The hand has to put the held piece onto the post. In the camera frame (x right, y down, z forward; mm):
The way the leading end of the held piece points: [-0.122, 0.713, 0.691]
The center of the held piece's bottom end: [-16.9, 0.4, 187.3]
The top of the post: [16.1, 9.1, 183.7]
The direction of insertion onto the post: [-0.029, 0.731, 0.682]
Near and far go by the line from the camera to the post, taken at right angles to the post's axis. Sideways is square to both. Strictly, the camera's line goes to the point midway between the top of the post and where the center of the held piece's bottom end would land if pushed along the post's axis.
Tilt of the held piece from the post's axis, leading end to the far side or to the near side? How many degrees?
Far side, 1°
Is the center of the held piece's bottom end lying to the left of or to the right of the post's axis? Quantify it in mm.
Left, 33 mm
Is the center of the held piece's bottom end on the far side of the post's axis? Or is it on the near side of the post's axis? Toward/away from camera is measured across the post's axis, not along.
Far side
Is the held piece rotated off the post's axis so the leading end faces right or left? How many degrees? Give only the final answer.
Left, 5°
